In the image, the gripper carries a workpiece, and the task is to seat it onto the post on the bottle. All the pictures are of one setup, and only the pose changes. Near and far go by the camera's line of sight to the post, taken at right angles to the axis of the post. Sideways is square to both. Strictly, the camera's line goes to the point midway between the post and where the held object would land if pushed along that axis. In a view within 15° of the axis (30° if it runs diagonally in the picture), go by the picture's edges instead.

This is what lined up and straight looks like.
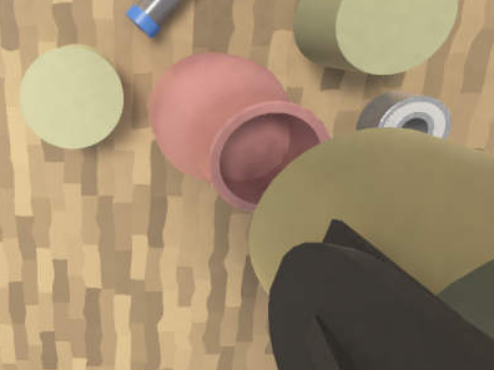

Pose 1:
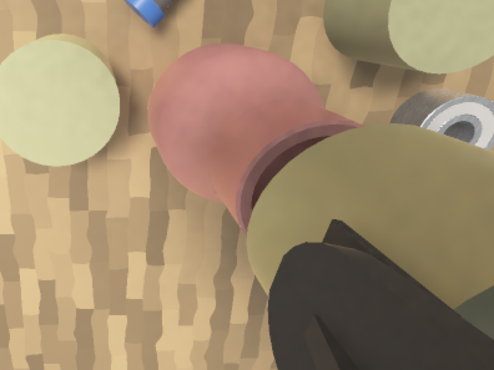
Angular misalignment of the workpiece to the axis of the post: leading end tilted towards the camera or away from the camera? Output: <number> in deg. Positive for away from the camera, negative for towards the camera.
0
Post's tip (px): [318, 196]
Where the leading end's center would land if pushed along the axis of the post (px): [318, 195]

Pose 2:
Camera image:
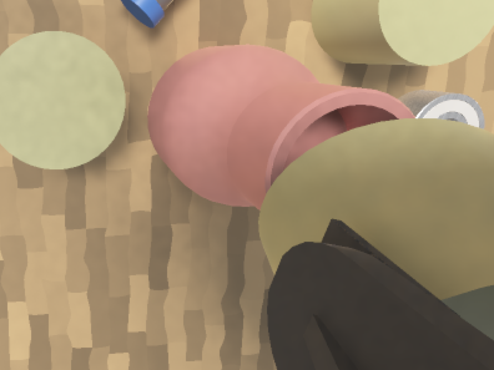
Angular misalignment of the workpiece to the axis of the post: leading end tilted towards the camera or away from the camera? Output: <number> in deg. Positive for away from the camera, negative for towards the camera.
6
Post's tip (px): [349, 173]
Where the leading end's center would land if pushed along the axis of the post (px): [340, 197]
